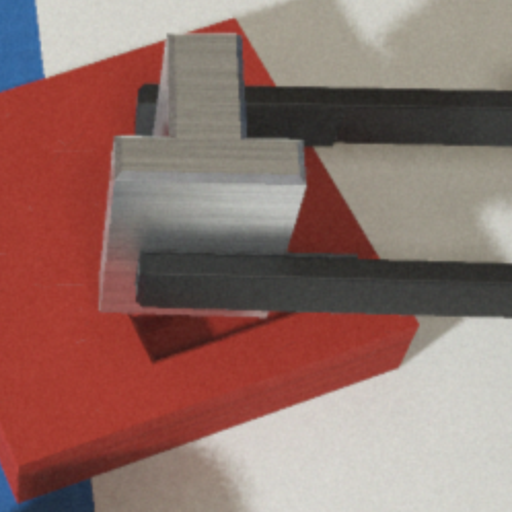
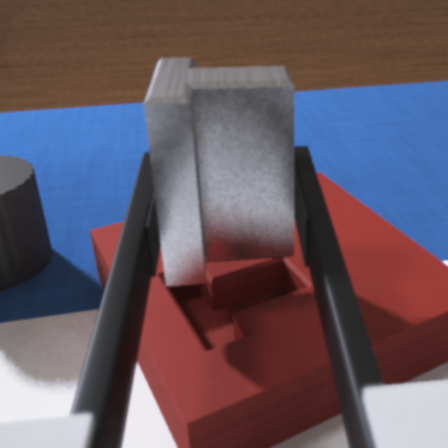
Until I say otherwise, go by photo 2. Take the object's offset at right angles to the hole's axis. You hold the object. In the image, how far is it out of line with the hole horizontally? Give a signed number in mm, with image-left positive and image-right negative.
+1.9 mm

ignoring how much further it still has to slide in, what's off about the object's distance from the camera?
it's too far

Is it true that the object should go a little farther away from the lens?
No

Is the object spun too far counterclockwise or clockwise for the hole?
Clockwise
